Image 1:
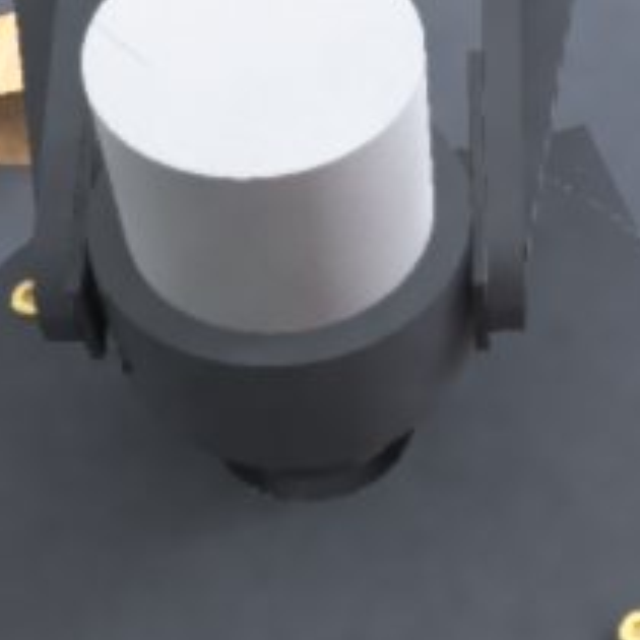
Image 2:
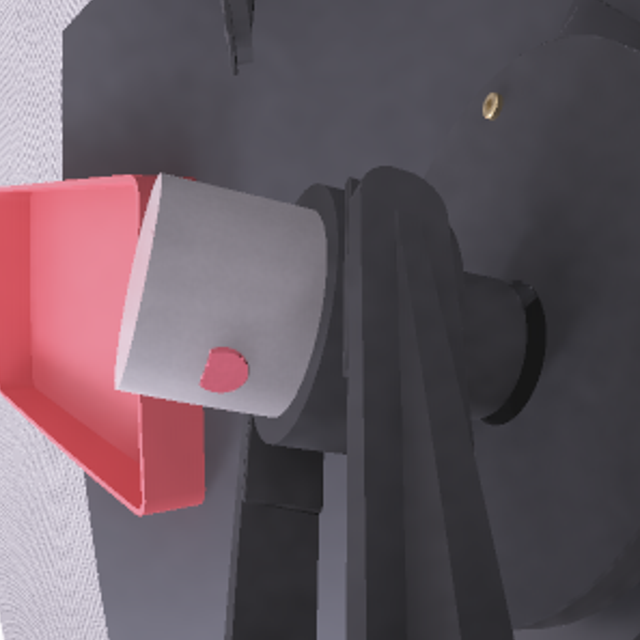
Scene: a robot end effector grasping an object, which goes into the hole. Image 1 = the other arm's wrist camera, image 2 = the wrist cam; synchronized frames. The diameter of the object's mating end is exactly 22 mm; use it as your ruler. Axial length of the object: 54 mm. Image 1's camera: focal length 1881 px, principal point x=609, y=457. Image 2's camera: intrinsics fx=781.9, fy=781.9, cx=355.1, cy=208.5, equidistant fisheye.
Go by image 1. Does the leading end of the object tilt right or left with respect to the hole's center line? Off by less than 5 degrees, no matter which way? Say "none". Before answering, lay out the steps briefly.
Leading end at x=311, y=400
50 mm back along its center line: x=259, y=82
If it were straight, that would be at x=255, y=83
The difference has a component of 4.6 px right
At about 11.37 px/mm, that's 4.6 / 11.37 = 0.4 mm
Its tail end leans asin(0.4 / 50) = 0° that way
Answer: none
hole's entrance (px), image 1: x=314, y=414
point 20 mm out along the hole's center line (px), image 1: x=295, y=306
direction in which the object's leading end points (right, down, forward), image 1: [-0.04, 0.54, 0.84]
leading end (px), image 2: x=488, y=349
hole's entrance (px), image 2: x=503, y=352
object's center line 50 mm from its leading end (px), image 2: x=165, y=287
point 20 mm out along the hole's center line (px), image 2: x=387, y=330
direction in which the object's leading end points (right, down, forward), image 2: [0.92, 0.22, 0.32]
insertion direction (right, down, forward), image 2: [0.92, 0.23, 0.32]
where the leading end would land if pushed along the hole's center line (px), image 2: x=503, y=352
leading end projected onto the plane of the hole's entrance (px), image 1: x=313, y=413
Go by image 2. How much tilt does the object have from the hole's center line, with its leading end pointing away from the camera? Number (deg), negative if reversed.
0
